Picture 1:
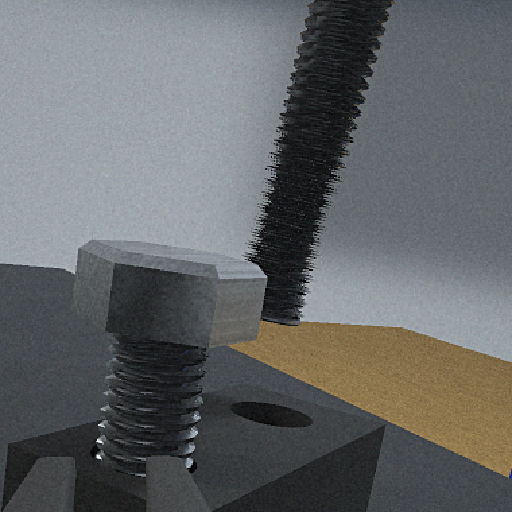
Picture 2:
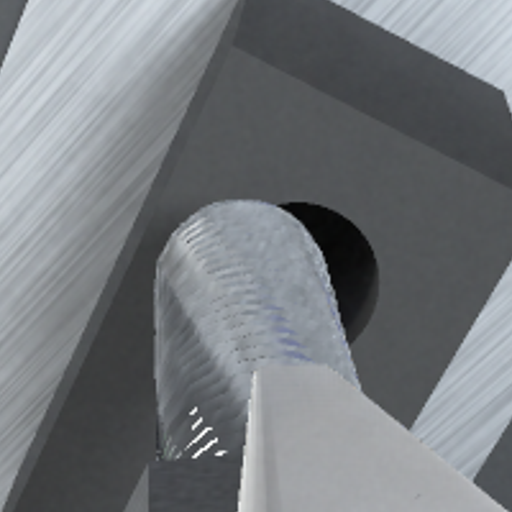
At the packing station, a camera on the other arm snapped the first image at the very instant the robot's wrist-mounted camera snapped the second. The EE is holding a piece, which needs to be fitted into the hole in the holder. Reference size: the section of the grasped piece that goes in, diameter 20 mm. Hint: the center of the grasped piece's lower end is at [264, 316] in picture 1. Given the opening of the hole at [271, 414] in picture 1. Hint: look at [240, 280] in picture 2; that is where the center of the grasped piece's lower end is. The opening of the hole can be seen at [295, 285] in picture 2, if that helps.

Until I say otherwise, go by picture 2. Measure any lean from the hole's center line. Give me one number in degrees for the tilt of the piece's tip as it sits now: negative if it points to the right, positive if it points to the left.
+5°
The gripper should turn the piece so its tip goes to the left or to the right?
So the tip goes to the right.
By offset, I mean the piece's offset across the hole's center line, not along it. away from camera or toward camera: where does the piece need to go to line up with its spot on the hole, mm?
away from camera, 7.5 mm
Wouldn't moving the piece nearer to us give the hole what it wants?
No
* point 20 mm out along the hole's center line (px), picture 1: [285, 338]
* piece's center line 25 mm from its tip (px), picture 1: [290, 221]
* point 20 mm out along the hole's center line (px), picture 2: [291, 338]
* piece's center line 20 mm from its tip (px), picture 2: [248, 336]
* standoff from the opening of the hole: 23.6 mm
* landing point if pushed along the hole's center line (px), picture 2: [249, 223]
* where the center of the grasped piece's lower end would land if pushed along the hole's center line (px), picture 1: [248, 402]
